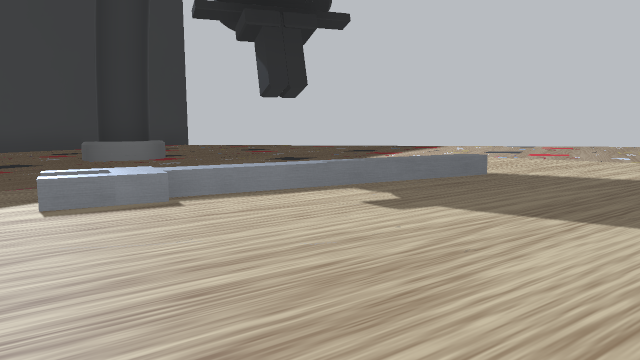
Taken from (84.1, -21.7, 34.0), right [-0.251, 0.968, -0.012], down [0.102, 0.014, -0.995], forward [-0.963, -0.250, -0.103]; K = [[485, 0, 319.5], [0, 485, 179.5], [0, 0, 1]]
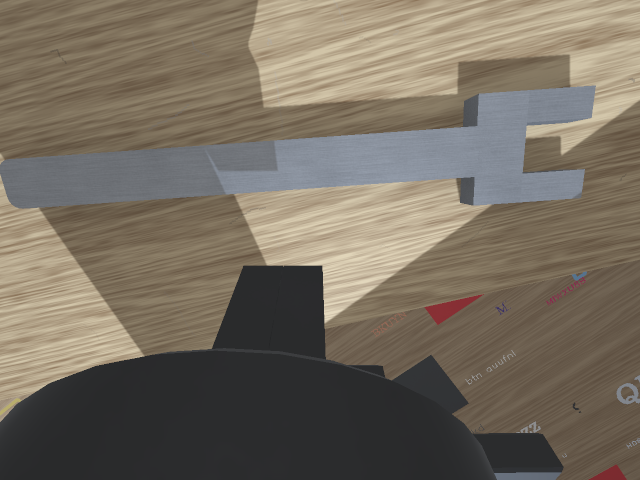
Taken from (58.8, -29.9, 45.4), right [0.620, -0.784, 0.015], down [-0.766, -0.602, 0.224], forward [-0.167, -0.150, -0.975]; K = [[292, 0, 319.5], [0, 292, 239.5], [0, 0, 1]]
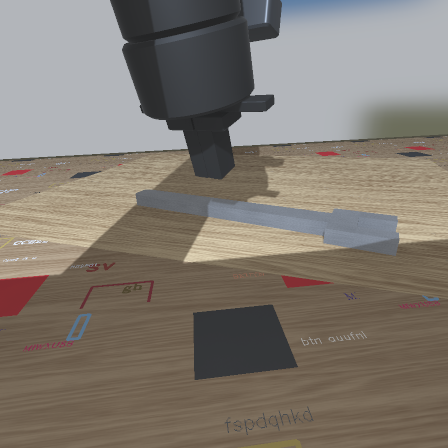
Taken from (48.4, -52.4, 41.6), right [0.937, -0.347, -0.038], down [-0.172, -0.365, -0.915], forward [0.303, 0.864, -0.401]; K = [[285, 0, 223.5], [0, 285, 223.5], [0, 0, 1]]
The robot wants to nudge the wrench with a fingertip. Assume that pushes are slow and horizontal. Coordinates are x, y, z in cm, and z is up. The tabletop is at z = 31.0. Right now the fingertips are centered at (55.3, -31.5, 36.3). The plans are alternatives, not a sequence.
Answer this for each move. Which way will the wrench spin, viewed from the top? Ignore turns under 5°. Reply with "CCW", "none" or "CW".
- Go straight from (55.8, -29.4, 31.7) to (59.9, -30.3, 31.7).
none
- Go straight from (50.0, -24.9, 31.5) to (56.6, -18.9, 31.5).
CW
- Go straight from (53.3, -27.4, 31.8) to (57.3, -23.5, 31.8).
CW
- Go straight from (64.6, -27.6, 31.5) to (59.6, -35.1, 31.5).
CW
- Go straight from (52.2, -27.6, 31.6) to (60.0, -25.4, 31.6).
CW
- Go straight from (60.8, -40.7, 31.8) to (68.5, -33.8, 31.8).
CCW
